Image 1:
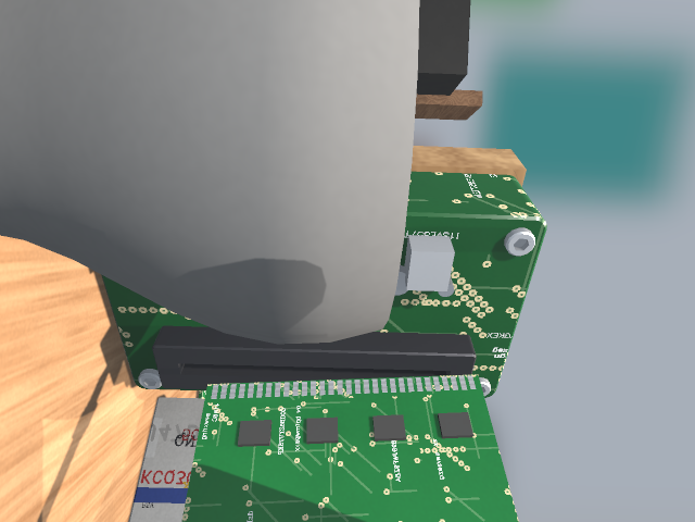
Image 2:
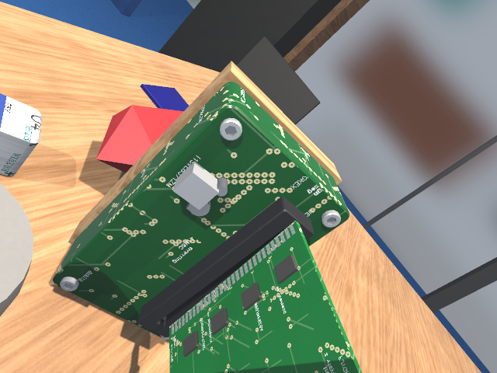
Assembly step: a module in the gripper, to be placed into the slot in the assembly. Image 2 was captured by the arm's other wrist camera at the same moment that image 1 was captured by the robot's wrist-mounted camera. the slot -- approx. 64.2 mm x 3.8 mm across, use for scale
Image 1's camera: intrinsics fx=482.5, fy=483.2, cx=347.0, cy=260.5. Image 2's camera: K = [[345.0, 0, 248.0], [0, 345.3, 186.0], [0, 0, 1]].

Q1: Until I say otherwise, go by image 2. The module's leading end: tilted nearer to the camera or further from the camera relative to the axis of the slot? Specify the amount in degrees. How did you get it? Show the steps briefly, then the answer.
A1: Leading end at (228, 279)
20 mm back along its center line: (237, 336)
If it were straight, that would be at (226, 334)
The difference has a component of 3.0 px further from the camera
At about 2.13 px/mm, that's 3.0 / 2.13 = 1.4 mm
Its back end leans asin(1.4 / 20) = 4° that way, so its leading end points nearer to the camera
=> nearer, 4°
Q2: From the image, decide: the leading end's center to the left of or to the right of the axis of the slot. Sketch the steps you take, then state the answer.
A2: Leading end at (228, 279), slot at (217, 283)
Gap along the axis ≈ 3.5 mm
Pushed straight in, it lands at (228, 271)
Its miss has a component of 10.0 px to the right
Scale that way ≈ 2.95 px/mm
Offset = 10.0 / 2.95 = 3.4 mm
=> right
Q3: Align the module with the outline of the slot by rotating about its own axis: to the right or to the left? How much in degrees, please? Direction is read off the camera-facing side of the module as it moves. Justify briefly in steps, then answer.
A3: Across its leading end, its midline runs from (173, 325) to (294, 223)
Matched to the slot, that would run from (170, 324) to (296, 224)
So it's rolled about 2° to the left
=> right, 2°
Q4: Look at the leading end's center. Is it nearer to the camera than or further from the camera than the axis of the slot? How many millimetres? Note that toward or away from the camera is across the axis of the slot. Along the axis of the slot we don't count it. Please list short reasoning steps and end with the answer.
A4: Image 2: leading end at (228, 279), slot at (217, 283)
Image 1: leading end at (344, 380), slot at (315, 373)
Let g be the gap along the axis, d the offset away from image 2's camera, and s the offset to the right in image 2
s ≈ 3.4 mm
In image 2 it looks -1.4 mm out along the axis: 0.76 g + 0.65 d - 0.01 s = -1.4
In image 1 it looks 6.8 mm across the axis (right is positive): -0.72 d + 0.7 s = 6.8
Solving: g = 3.5 mm, d = -6.1 mm
=> nearer, 6.1 mm
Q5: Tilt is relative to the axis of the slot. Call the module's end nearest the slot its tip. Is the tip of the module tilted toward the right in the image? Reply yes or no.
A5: no
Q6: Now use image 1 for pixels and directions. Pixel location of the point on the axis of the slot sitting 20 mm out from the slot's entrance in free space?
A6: (309, 447)
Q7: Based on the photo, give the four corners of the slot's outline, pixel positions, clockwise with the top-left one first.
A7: (177, 363), (450, 371), (448, 382), (180, 375)
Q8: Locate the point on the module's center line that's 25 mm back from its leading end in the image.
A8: (349, 493)
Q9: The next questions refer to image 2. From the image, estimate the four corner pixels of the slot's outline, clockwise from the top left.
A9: (156, 323), (283, 228), (291, 235), (164, 327)
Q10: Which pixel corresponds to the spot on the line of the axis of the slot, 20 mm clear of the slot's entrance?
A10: (214, 336)
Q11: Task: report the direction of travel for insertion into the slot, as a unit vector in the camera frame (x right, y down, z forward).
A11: [-0.03, -0.55, 0.83]
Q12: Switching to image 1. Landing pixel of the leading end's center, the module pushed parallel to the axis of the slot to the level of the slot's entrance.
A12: (344, 369)
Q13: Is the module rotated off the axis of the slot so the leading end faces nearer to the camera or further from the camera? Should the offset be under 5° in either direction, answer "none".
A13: nearer
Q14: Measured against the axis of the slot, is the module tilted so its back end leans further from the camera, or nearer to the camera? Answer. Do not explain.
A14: further
